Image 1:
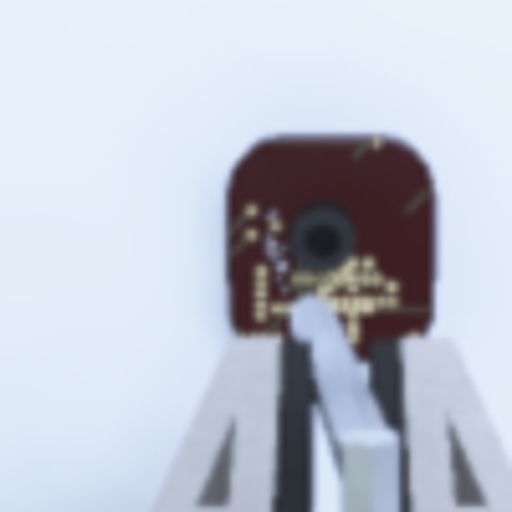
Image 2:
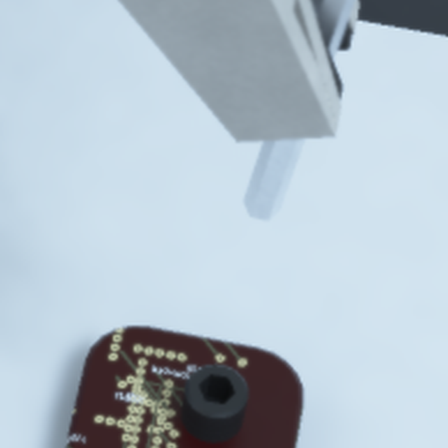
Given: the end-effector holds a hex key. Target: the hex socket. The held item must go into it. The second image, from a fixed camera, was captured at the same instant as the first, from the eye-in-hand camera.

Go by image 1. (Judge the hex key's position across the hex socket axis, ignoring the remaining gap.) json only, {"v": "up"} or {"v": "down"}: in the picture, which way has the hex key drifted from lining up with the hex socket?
{"v": "up"}
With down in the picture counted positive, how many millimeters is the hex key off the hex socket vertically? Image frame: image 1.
-1.2 mm
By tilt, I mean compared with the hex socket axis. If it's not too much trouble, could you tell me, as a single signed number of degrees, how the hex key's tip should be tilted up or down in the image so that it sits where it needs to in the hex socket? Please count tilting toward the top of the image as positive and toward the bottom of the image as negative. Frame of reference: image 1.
+4°
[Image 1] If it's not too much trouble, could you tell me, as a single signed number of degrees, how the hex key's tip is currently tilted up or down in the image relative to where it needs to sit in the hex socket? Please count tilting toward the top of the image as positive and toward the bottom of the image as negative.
-4°
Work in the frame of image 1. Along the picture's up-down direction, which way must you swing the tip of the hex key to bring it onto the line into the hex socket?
Upward
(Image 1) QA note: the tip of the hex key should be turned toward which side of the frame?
Right
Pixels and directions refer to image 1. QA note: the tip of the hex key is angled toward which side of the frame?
Left
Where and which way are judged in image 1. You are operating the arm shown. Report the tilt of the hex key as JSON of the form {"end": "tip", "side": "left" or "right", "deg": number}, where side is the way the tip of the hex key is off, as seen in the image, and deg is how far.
{"end": "tip", "side": "left", "deg": 6}
